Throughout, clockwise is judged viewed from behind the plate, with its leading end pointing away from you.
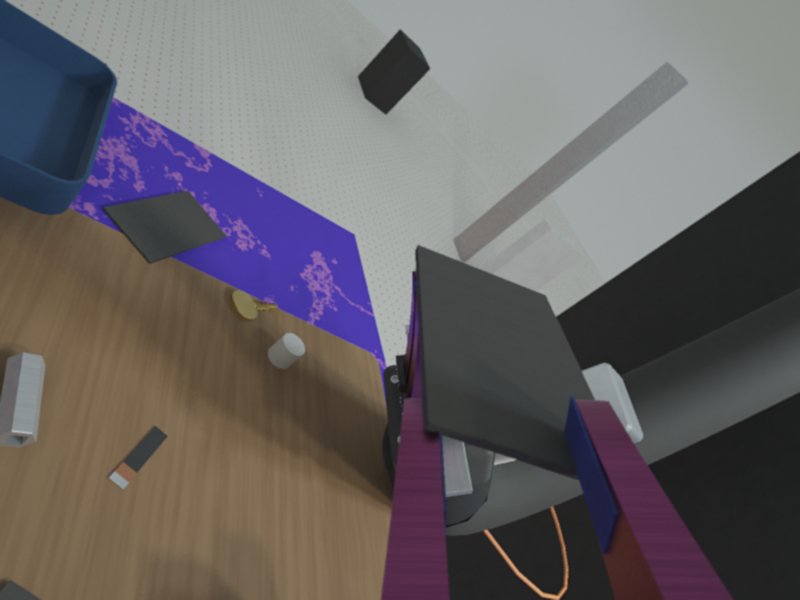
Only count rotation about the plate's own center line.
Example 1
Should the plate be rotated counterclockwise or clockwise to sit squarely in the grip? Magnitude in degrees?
counterclockwise, 23.3 degrees
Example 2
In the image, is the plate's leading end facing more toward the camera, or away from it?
away
